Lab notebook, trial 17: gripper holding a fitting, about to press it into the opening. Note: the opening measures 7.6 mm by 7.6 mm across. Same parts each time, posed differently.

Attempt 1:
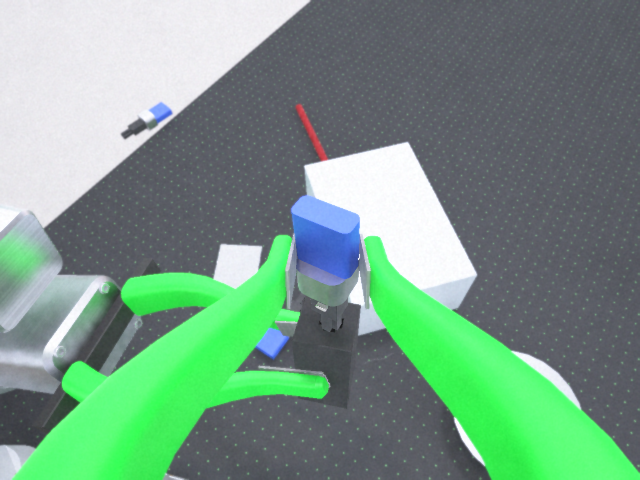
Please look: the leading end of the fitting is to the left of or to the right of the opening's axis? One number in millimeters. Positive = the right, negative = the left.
-0.2

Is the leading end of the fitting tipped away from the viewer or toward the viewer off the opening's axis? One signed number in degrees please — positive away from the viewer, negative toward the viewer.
+1

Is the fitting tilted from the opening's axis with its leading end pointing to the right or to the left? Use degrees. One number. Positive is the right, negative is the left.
+2

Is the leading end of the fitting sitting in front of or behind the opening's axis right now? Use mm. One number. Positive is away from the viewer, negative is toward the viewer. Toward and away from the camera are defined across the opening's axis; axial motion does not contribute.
-1.4

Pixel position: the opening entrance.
(331, 321)

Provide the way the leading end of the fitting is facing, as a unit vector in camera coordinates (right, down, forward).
[0.04, 0.65, 0.76]

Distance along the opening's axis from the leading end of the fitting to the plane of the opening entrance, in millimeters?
1.0 mm

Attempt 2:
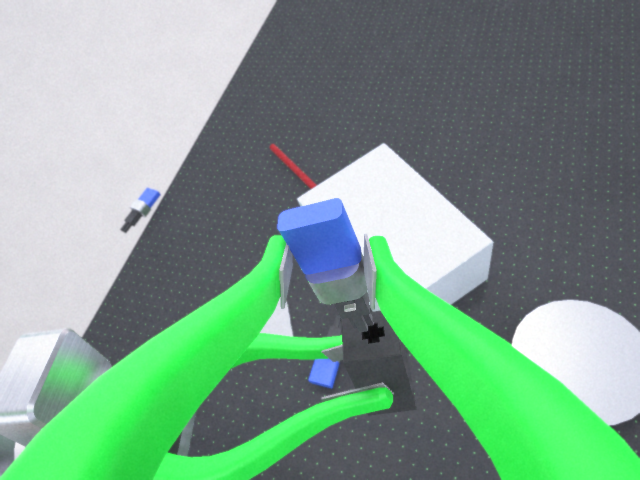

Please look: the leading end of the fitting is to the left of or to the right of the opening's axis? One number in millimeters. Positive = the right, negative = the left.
-2.0

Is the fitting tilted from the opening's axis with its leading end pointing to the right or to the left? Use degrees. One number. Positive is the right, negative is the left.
+4

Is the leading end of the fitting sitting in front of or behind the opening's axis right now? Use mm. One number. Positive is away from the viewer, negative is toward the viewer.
-2.5

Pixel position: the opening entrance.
(373, 332)

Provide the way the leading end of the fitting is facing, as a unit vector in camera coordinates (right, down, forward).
[0.33, 0.64, 0.70]

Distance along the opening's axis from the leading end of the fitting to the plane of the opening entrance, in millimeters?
11.2 mm

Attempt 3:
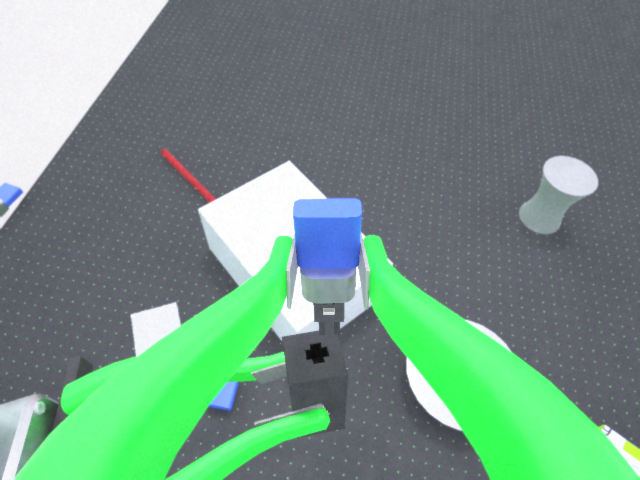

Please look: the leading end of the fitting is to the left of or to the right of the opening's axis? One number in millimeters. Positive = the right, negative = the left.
+4.4

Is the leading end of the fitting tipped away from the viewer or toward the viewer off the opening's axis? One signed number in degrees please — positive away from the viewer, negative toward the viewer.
-3

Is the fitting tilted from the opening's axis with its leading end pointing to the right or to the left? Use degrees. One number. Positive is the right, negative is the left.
+1

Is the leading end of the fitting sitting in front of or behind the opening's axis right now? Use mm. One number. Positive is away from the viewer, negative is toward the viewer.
+1.2

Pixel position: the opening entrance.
(317, 352)

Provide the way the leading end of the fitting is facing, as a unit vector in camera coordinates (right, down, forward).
[0.02, 0.72, 0.69]

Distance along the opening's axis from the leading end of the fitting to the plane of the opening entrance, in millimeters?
11.4 mm

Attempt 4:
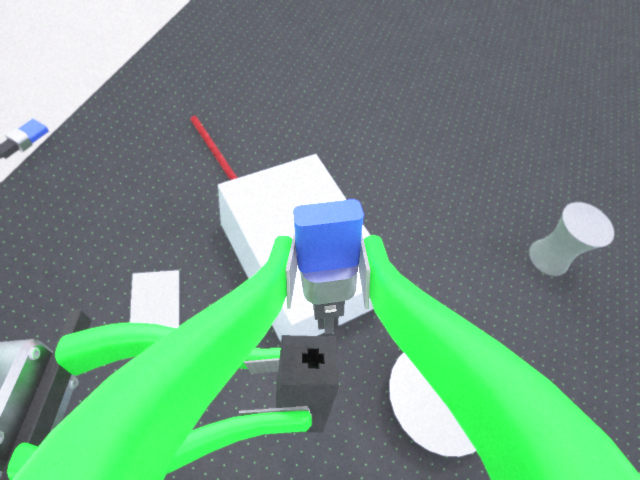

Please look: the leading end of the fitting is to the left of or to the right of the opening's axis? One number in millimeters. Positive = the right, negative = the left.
+2.3

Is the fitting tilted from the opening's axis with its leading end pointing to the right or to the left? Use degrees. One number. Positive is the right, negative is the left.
+7

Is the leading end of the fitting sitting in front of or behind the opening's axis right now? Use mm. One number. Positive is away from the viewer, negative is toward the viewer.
+4.7

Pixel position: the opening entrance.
(313, 358)

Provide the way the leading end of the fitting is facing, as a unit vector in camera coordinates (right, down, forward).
[0.01, 0.66, 0.75]

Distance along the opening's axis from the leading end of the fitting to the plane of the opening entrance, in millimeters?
15.6 mm

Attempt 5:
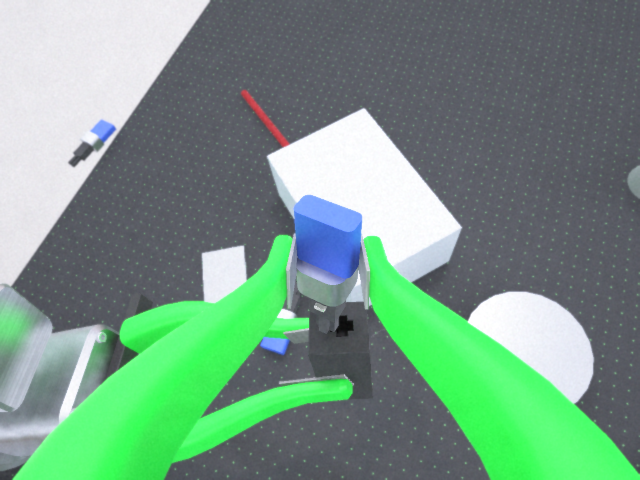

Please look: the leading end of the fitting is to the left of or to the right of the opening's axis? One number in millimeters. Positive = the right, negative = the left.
-4.6

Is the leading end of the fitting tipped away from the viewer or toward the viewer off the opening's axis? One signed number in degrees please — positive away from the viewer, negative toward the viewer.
-4

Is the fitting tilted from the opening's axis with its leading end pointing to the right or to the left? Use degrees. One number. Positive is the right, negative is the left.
-7

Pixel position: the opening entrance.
(341, 325)

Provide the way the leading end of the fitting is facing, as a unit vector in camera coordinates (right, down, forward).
[0.01, 0.66, 0.75]

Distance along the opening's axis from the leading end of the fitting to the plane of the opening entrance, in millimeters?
2.0 mm

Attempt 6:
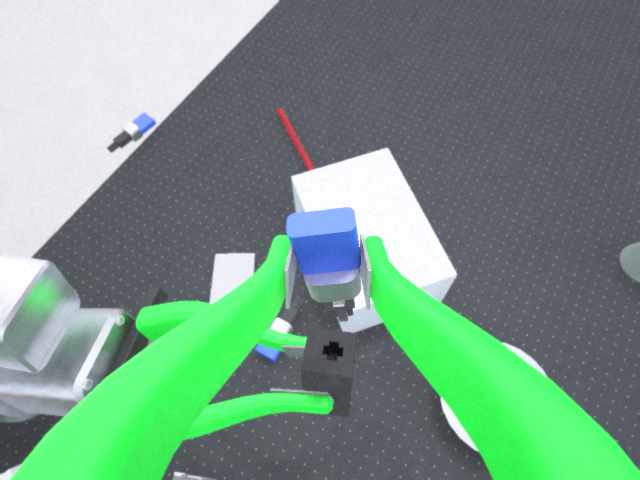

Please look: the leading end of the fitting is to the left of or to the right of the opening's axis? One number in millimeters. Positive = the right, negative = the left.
+3.5

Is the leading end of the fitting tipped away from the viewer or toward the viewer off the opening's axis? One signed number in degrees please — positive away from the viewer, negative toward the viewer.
+5

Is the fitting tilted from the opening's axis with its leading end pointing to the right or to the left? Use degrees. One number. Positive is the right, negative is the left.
+7

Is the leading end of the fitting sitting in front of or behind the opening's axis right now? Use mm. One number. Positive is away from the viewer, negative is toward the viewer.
+0.3

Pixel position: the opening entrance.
(333, 350)

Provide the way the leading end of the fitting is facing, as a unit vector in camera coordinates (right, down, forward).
[0.15, 0.55, 0.82]

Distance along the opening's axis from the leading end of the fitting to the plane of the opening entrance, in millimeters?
28.9 mm

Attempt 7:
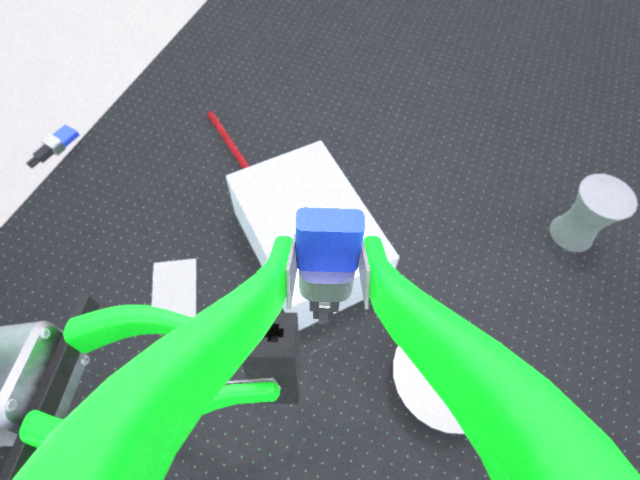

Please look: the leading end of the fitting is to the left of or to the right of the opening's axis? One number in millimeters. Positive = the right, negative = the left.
+18.1

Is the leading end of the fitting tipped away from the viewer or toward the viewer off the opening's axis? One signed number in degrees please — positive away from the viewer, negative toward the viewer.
+5

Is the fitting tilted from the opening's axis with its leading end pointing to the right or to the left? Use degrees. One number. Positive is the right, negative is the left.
-1

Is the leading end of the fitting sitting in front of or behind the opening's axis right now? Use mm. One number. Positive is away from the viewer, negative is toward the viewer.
-5.8

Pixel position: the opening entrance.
(273, 332)

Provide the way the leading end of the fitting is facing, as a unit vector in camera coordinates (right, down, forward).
[-0.03, 0.57, 0.82]

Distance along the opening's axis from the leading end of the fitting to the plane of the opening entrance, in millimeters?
18.9 mm
